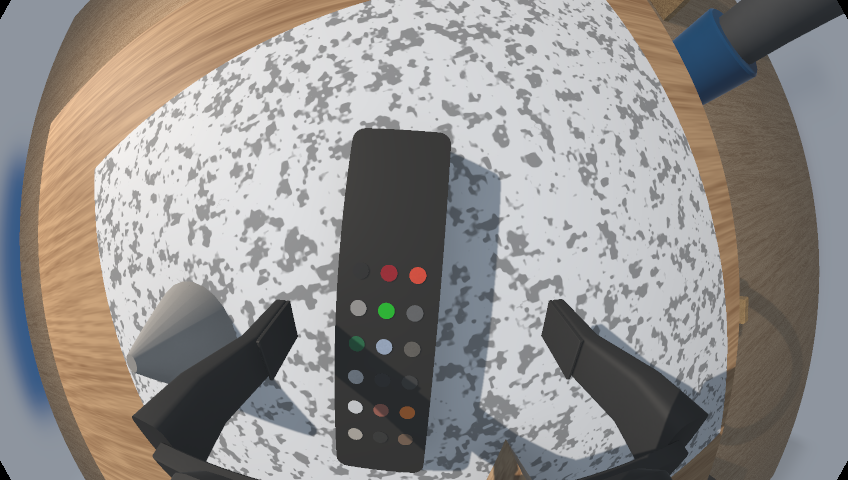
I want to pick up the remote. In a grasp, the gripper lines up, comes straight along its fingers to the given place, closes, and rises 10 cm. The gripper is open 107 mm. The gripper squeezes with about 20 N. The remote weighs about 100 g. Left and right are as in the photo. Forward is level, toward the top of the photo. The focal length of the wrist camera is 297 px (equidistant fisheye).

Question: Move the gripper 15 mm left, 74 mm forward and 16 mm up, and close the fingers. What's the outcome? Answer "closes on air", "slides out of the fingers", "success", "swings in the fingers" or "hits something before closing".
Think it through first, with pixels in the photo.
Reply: Open fingertips: [252, 140] and [520, 133]
Their height above the table: 38 mm
Way in: clear.
Between the pads: nothing. They close 19 mm short of it.
Answer: closes on air
